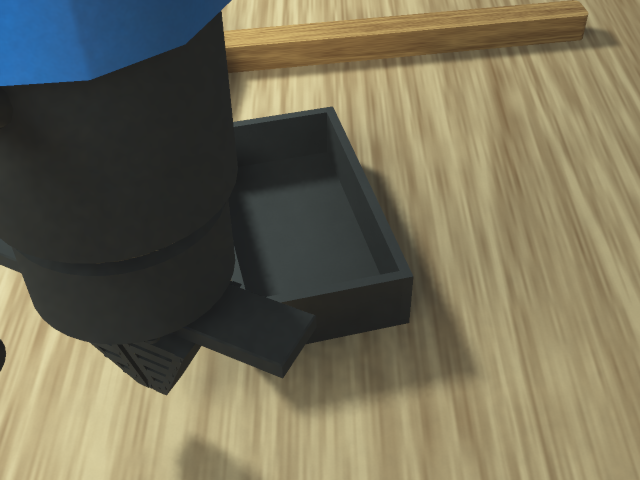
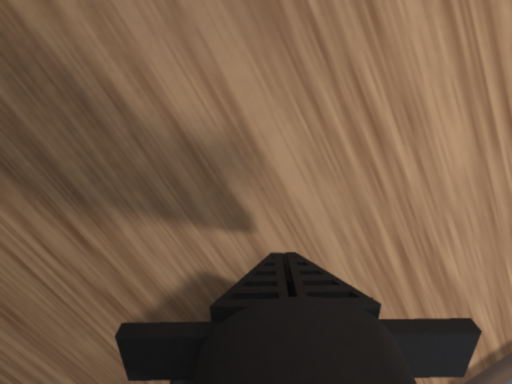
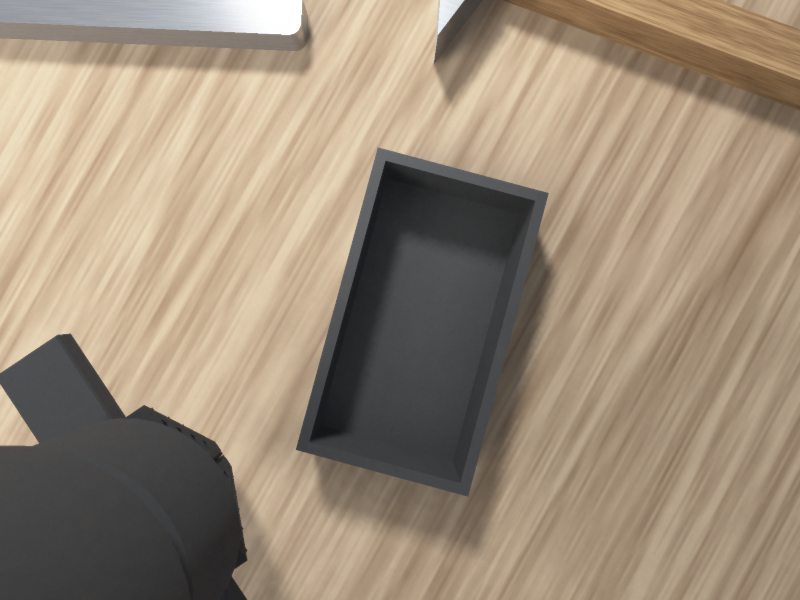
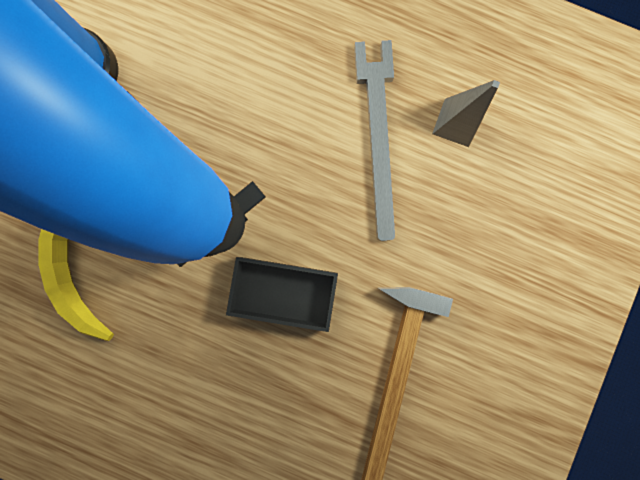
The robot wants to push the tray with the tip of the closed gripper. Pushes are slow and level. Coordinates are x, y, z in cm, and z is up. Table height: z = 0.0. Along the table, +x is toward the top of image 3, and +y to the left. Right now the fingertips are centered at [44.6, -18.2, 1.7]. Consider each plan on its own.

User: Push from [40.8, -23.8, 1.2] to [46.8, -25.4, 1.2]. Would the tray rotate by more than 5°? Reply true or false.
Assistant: false

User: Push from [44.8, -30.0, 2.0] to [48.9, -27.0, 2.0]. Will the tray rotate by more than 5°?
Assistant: Yes

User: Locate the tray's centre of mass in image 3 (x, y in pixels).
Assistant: [420, 319]

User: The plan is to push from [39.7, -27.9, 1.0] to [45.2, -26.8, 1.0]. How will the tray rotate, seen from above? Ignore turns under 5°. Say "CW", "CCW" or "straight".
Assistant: straight

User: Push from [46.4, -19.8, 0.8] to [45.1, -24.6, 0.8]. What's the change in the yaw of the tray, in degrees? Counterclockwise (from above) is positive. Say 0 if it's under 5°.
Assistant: 30

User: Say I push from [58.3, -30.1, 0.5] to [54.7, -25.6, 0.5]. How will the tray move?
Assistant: It slides, and turns counterclockwise by about 15° (seen from above).
